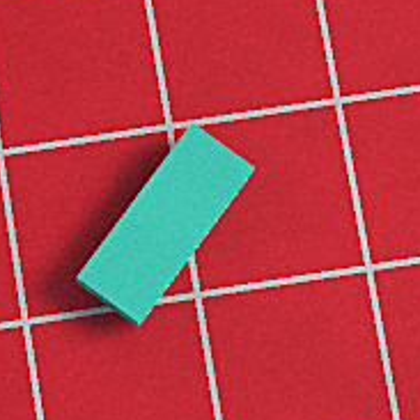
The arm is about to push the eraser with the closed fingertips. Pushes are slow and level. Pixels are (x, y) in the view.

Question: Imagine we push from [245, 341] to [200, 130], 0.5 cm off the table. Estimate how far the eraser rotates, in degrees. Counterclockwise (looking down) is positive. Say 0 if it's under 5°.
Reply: 31
